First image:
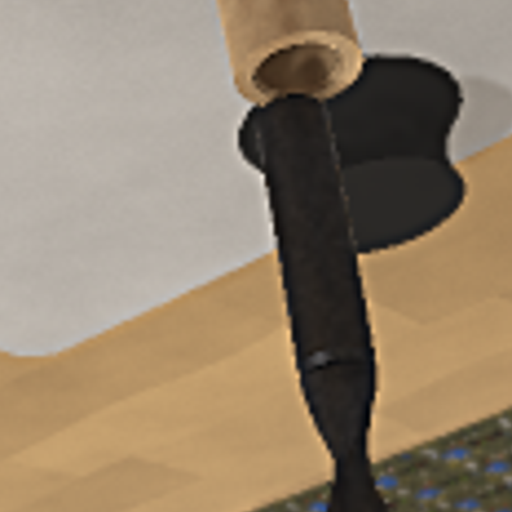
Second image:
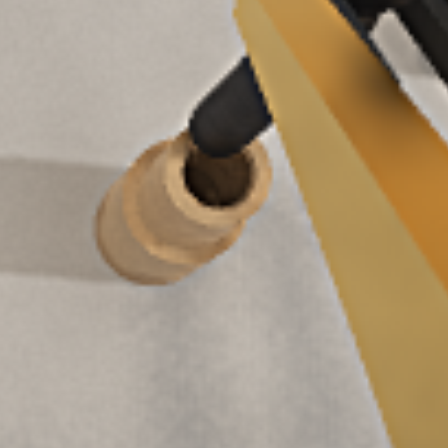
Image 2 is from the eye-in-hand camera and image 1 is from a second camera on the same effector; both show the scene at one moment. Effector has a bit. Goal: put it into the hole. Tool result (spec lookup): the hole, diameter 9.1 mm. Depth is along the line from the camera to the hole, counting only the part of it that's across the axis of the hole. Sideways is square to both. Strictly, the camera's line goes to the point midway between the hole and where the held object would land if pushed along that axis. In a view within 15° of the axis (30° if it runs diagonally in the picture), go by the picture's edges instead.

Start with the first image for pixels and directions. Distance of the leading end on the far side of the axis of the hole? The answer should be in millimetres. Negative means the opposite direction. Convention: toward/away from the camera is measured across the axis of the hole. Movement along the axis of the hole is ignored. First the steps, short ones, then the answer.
The first image: leading end at [289, 110], hole at [299, 71]
The second image: leading end at [218, 129], hole at [218, 172]
Let g be the gap along the axis, d the offset away from the first image's camera, and s the offset to the right in the first image
s ≈ -2.0 mm
In the first image it looks 3.8 mm out along the axis: 0.85 g + 0.53 d = 3.8
In the second image it looks -4.3 mm across the axis (down is positive): -0.96 d - 0.27 s = -4.3
Solving: g = 1.3 mm, d = 5.0 mm
Final answer: 5.0
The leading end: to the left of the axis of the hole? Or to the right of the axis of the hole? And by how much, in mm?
2.0 mm left
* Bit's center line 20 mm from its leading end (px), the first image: [321, 275]
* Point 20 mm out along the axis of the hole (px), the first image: [338, 237]
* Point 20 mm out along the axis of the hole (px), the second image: [260, 135]
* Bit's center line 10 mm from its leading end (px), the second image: [240, 108]
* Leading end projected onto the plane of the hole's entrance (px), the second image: [215, 131]
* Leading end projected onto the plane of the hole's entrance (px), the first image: [287, 99]
